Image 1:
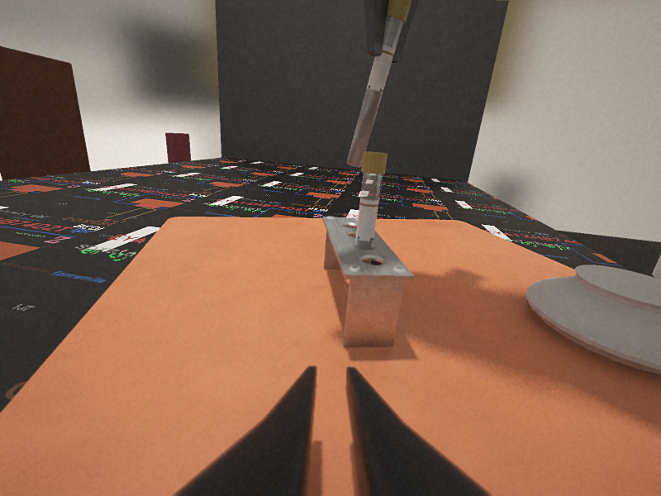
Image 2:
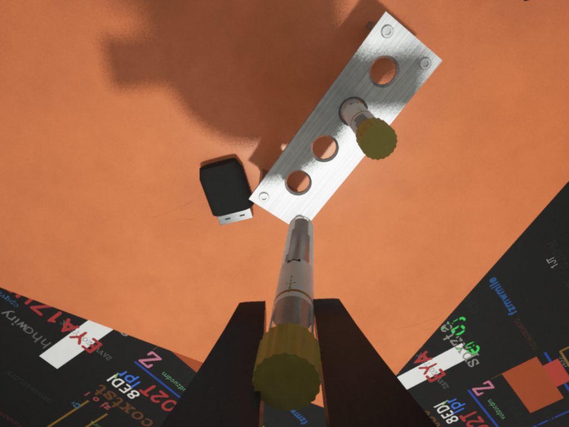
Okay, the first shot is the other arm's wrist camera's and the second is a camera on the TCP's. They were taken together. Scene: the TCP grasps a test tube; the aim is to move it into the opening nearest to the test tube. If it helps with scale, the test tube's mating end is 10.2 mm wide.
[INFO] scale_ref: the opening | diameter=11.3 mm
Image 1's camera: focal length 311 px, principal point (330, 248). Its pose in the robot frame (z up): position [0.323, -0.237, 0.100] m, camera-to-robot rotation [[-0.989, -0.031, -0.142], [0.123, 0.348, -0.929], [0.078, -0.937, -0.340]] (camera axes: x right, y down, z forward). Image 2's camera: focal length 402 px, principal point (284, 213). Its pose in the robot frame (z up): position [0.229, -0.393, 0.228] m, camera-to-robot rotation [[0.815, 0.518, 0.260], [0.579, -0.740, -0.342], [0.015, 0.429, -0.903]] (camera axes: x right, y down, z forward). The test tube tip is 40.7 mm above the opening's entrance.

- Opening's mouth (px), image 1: (350, 225)
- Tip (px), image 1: (353, 165)
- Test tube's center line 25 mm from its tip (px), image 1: (364, 126)
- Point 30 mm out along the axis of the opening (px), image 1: (354, 182)
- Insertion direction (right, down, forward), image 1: [-0.08, 0.94, 0.34]
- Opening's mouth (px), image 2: (298, 183)
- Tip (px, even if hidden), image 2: (301, 226)
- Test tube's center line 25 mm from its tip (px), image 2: (299, 249)
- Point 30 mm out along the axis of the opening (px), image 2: (301, 208)
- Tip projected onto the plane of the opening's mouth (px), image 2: (296, 189)
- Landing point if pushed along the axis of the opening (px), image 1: (347, 223)

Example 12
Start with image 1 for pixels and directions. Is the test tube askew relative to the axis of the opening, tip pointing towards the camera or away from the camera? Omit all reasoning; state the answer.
Away

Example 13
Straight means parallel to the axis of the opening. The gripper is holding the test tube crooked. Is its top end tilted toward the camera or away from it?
toward

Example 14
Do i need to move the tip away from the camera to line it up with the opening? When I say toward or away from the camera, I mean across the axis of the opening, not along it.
No

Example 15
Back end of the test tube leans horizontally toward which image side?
Right

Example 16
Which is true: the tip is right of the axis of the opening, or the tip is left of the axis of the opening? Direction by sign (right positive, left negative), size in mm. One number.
-2.0

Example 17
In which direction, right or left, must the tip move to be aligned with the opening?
Right

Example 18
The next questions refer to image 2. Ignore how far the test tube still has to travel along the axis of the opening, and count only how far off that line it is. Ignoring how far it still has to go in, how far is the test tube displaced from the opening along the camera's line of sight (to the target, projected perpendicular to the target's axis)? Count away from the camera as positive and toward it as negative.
+3.3 mm

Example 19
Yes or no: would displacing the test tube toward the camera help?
Yes
